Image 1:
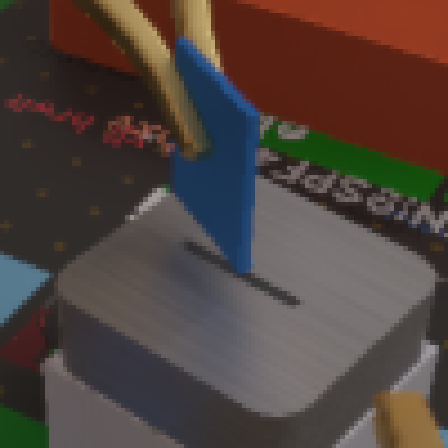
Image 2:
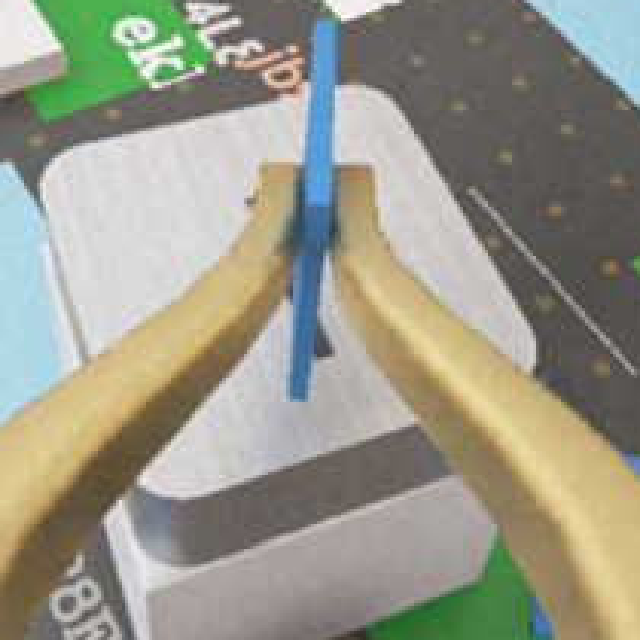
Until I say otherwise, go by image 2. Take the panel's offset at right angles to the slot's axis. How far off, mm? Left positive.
-2 mm

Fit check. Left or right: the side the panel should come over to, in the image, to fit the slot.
Left

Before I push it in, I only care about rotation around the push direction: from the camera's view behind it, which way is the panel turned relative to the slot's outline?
Clockwise

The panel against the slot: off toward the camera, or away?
toward the camera

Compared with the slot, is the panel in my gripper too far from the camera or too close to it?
It's too close to the camera.

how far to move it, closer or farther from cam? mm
farther, 10 mm
